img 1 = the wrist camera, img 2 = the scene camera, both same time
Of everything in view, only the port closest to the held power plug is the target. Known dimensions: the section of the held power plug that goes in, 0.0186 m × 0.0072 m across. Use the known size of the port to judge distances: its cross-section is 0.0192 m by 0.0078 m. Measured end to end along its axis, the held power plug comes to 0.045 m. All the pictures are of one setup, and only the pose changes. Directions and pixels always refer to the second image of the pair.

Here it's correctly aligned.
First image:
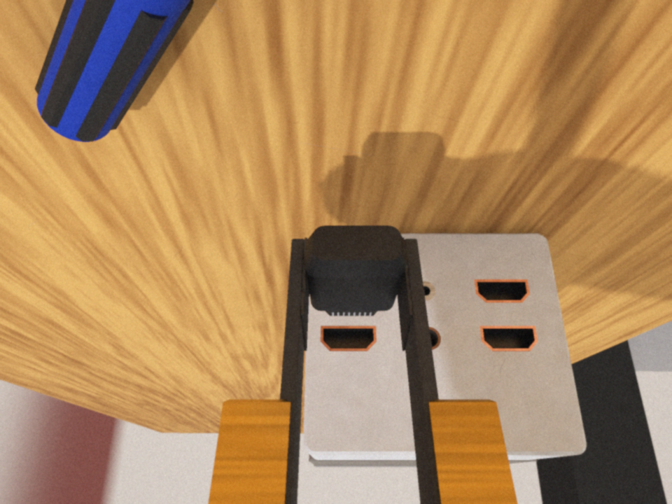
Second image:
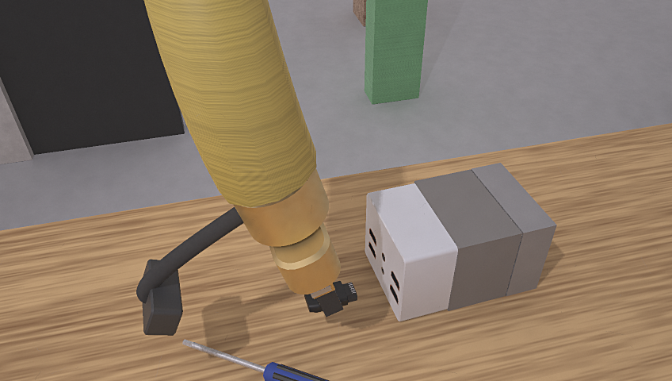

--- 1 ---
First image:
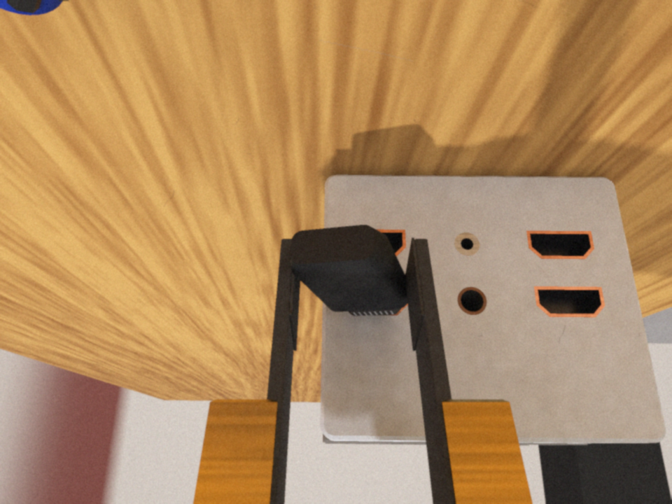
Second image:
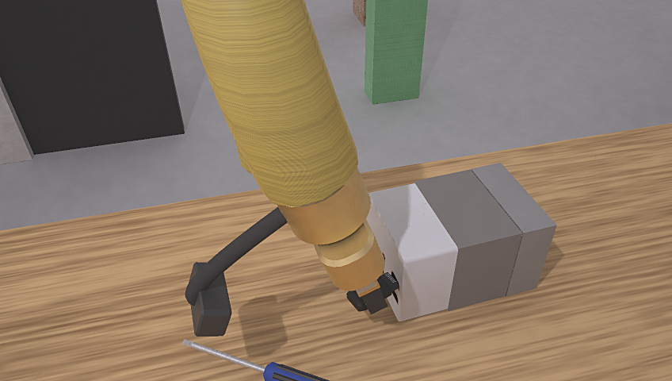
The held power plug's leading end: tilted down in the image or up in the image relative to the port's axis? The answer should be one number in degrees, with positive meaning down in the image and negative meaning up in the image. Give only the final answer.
-14.9
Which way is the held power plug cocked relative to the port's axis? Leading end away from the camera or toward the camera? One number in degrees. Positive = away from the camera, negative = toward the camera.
8.5
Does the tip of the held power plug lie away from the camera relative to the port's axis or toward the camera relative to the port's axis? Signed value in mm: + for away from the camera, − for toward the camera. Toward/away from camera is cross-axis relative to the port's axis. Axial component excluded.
-1.6

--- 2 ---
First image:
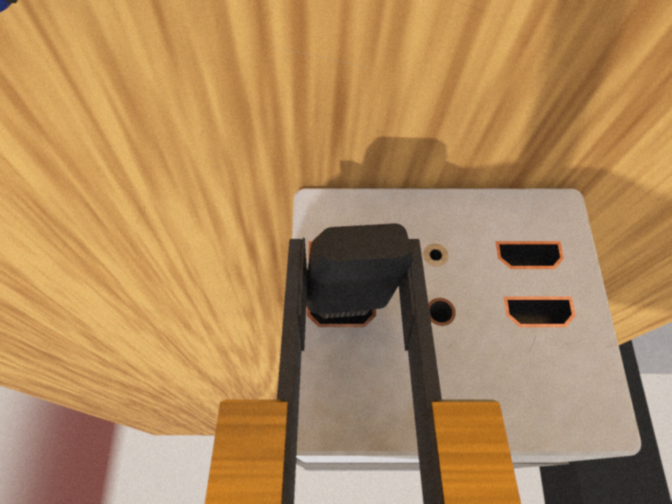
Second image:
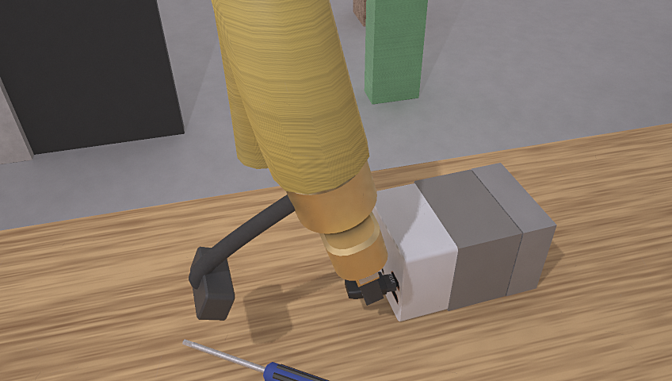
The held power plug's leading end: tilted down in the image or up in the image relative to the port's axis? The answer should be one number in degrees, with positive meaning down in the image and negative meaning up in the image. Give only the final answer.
4.4
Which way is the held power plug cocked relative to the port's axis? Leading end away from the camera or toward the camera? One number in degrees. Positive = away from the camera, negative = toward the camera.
-3.8
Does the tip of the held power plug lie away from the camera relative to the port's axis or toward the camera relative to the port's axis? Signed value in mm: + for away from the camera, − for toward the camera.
1.6

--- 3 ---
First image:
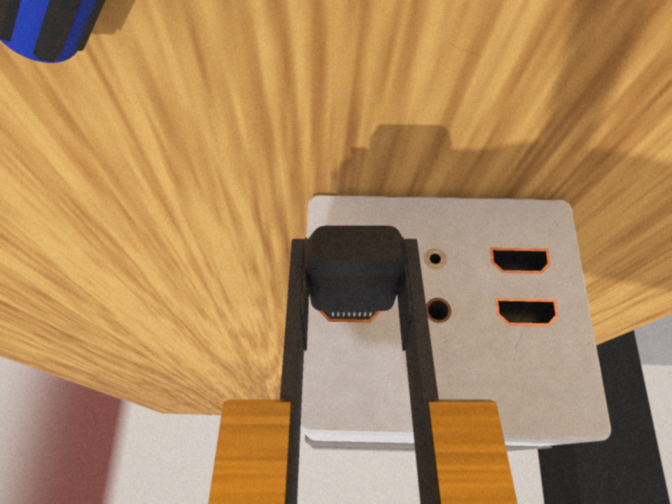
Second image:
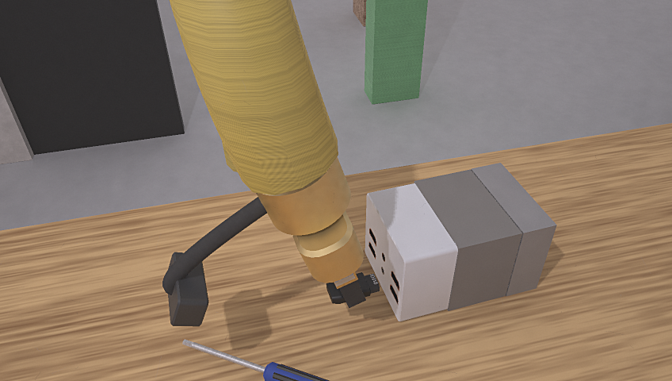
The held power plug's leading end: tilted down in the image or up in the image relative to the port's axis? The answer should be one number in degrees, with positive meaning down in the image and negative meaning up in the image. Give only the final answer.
-0.8
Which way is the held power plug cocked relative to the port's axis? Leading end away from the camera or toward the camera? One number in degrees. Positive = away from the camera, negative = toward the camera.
-1.2
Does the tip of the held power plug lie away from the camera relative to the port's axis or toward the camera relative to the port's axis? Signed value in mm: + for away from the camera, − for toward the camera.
-3.4

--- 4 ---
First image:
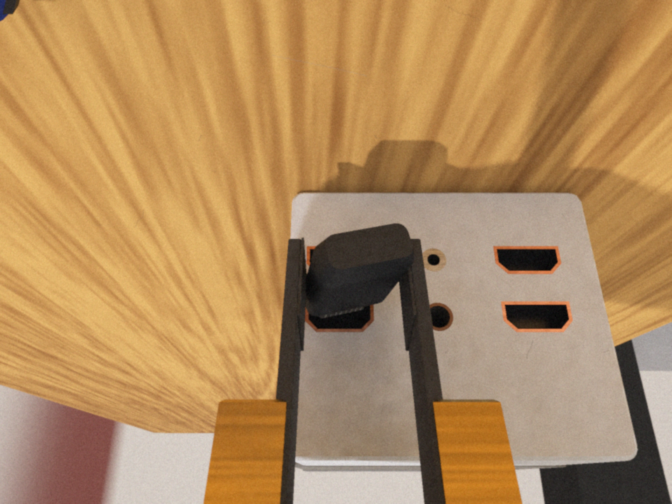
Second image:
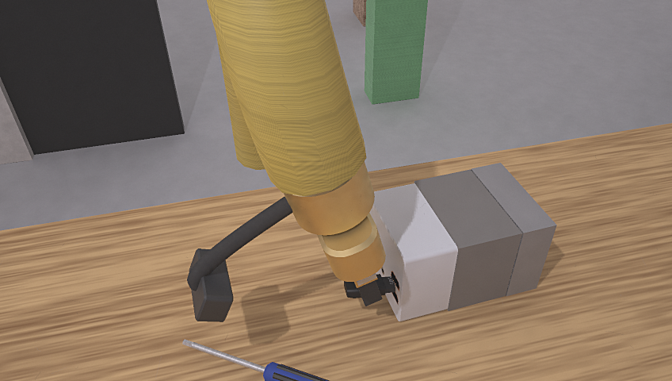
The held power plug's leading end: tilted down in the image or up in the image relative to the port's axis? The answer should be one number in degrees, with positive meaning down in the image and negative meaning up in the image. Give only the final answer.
7.5
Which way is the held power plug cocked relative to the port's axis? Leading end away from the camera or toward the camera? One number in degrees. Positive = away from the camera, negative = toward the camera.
-4.1
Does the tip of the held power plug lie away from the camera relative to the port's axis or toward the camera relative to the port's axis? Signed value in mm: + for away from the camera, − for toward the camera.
2.9
